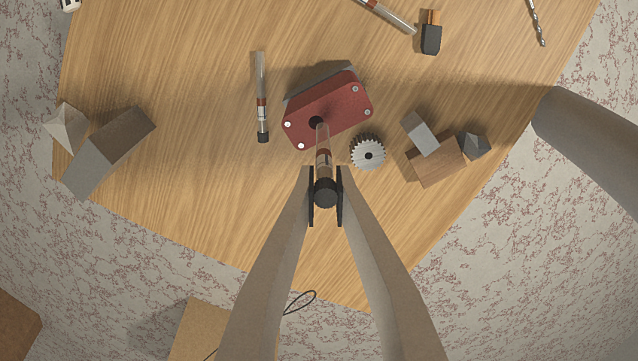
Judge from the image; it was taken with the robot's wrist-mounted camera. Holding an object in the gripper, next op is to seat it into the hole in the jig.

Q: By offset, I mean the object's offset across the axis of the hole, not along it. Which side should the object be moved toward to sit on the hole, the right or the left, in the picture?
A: left
